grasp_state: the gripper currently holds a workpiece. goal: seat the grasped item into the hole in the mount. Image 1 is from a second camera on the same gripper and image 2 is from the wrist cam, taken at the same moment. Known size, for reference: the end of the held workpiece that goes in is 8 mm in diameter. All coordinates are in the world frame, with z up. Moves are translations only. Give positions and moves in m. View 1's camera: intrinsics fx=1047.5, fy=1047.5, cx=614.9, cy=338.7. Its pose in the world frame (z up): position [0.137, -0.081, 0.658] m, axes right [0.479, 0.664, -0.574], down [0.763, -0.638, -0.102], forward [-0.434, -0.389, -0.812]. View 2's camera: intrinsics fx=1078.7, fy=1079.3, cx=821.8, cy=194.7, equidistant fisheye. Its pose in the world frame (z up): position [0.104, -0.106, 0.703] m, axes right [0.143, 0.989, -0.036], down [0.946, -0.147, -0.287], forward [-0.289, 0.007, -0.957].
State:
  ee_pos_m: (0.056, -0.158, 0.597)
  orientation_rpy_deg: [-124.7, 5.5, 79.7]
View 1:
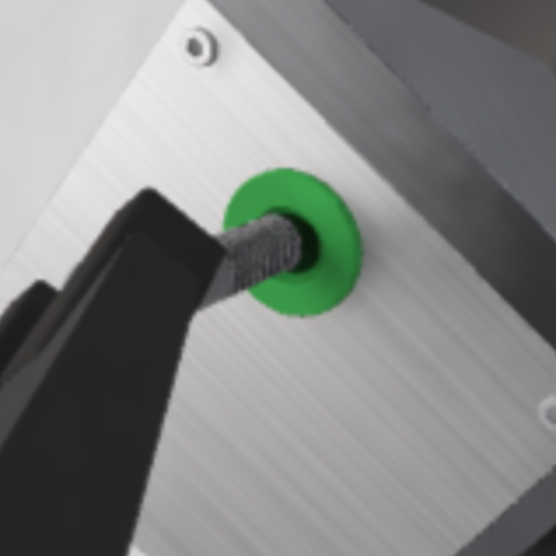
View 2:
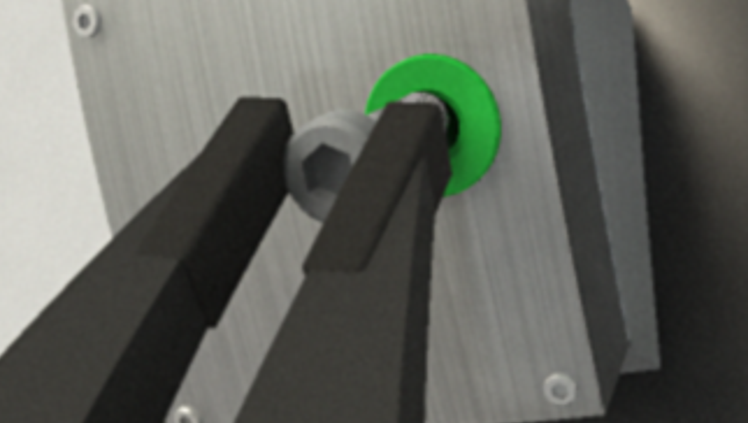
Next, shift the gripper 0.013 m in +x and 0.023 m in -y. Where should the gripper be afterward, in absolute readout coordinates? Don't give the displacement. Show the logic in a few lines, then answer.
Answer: Now at (0.056, -0.158, 0.597)
Move by (0.013, -0.023, 0.000)
x: 0.056 + 0.013 = 0.069
y: -0.158 - 0.023 = -0.181
z: 0.597 + 0.000 = 0.597
Final answer: (0.069, -0.181, 0.597)
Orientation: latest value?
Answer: [-124.7, 5.5, 79.7]
